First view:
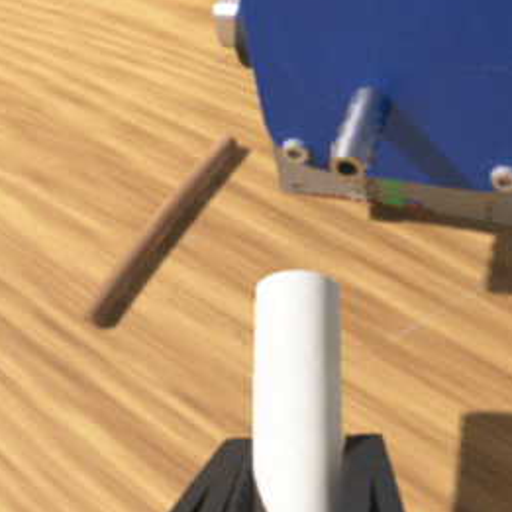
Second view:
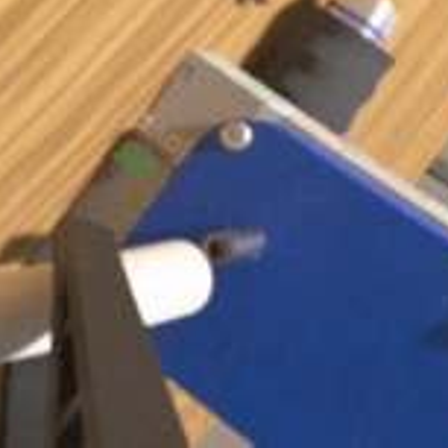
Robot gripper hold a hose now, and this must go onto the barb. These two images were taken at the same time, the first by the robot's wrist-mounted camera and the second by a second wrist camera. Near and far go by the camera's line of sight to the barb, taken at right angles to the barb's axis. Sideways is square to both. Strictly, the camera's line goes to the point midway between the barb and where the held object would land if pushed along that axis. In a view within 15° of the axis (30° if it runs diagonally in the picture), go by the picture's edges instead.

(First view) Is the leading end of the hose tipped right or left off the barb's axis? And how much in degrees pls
Left, 15.9°

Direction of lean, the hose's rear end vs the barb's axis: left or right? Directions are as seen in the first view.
Right

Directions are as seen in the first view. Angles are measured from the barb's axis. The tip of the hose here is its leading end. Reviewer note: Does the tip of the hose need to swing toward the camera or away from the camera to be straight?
The tip needs to swing 6.4° away from the camera.

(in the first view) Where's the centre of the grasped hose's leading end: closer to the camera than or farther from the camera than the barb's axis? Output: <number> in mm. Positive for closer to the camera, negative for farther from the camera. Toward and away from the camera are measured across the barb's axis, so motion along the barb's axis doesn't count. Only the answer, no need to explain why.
3.3

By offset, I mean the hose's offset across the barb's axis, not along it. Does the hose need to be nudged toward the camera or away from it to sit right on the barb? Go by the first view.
Away from it
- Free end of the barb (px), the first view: [347, 168]
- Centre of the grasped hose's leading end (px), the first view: [298, 288]
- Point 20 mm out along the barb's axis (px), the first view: [310, 274]
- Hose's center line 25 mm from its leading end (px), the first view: [299, 486]
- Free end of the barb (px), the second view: [217, 248]
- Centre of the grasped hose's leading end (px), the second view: [179, 277]
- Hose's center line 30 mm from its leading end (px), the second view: [21, 312]
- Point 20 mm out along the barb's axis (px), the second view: [173, 259]
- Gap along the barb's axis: 24.7 mm
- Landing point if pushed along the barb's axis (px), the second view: [233, 262]
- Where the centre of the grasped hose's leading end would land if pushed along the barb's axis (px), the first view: [346, 152]
